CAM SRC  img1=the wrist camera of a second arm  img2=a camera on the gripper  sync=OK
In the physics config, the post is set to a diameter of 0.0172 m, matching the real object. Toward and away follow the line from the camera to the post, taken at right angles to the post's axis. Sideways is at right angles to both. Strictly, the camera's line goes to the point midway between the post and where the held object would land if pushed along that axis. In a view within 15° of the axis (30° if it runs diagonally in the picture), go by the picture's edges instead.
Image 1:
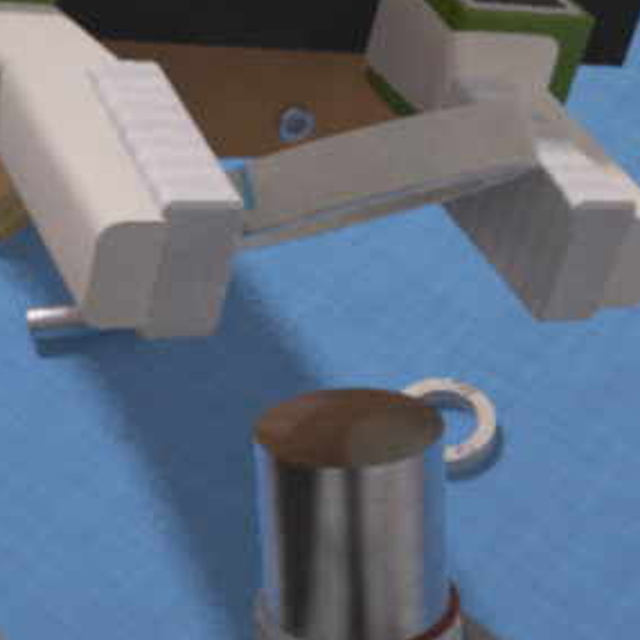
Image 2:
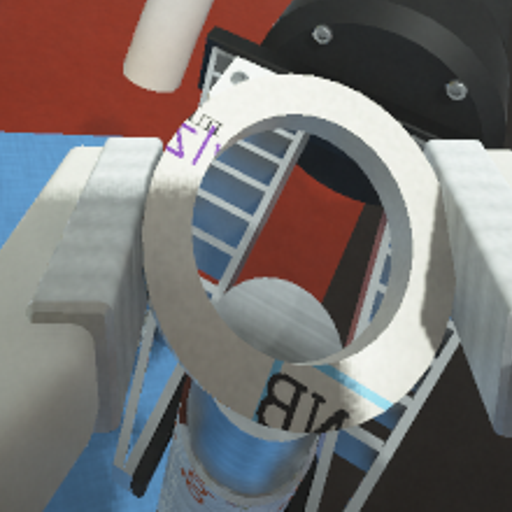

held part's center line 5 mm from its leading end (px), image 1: (353, 157)
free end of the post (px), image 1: (348, 425)
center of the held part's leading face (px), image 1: (368, 213)
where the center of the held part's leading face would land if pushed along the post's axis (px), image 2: (259, 329)
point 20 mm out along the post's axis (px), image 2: (308, 258)
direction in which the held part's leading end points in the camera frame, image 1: [0.25, 0.96, -0.12]
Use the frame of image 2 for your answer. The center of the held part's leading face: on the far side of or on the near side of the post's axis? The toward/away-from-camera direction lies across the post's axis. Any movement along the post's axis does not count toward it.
far side
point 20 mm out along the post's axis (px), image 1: (339, 211)
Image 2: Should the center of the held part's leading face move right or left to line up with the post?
right
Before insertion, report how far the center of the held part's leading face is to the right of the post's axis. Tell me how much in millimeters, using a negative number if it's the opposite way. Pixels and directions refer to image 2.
-2
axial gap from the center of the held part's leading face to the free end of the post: 20 mm
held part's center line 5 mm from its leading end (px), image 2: (304, 226)
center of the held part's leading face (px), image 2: (291, 234)
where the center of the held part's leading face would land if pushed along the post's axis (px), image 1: (377, 430)
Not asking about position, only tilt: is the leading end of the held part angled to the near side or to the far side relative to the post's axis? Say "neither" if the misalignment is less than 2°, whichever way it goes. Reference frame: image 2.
far side
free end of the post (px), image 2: (273, 350)
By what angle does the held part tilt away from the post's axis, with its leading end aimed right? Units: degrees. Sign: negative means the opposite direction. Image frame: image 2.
-11
